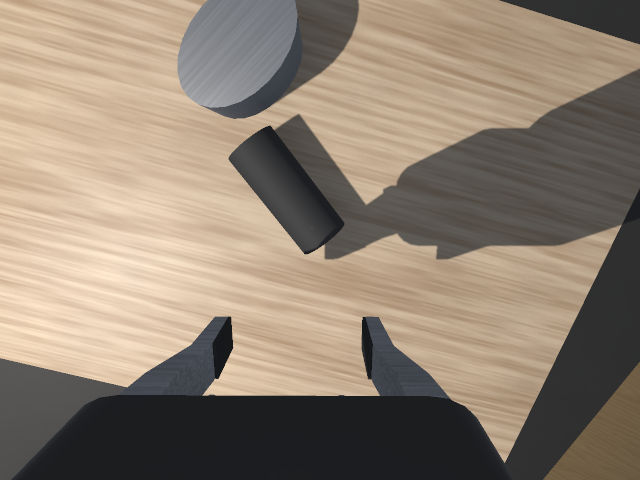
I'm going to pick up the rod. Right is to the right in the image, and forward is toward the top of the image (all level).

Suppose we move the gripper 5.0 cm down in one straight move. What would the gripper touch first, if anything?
Nothing

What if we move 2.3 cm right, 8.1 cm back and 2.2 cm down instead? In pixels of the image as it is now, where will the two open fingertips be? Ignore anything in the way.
(287, 436) and (391, 437)

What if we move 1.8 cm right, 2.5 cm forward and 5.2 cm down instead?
(280, 253) and (381, 253)
